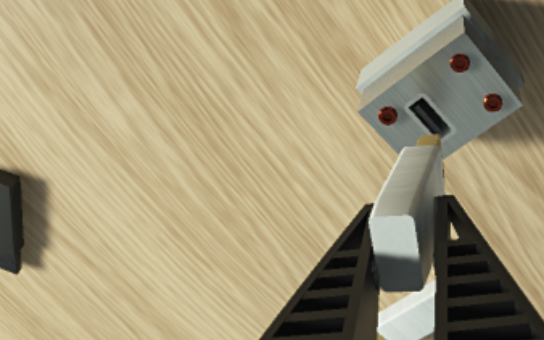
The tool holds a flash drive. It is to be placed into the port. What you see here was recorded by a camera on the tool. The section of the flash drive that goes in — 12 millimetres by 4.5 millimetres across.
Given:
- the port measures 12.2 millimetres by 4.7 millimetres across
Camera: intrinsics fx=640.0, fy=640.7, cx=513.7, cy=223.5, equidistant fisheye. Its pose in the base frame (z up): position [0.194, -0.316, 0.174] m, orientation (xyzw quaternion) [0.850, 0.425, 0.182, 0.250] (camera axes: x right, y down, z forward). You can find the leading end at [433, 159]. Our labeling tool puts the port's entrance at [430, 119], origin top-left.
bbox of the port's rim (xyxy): [408, 96, 452, 140]

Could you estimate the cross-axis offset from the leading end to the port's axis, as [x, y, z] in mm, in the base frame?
[-1.4, 0.0, 0.0]
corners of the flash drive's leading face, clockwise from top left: [420, 134], [439, 133], [445, 182], [426, 183]
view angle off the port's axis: 26 deg
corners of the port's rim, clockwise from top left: [408, 107], [422, 96], [452, 130], [438, 140]

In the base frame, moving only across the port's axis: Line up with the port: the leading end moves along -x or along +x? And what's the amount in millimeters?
-x, 1 mm

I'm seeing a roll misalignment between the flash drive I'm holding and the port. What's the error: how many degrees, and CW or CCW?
32° CW

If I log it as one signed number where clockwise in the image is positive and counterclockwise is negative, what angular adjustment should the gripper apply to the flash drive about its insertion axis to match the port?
-32°

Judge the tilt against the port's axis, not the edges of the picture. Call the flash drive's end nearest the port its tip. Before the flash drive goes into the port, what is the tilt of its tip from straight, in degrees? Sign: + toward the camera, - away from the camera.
-9°
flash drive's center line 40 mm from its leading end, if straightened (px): [431, 271]

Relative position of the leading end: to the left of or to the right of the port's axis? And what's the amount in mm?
right, 1 mm

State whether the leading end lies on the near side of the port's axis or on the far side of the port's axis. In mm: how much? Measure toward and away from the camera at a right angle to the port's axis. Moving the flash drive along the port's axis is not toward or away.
far side, 1 mm

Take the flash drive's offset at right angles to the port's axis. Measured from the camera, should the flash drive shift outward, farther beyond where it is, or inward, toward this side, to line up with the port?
Inward

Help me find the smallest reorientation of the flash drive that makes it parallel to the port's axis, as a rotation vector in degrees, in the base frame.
[0, 12, 0]
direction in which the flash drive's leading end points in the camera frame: [0.02, -0.44, 0.90]

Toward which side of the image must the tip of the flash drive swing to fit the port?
Left

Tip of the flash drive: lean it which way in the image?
Left
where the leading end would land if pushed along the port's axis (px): [433, 122]
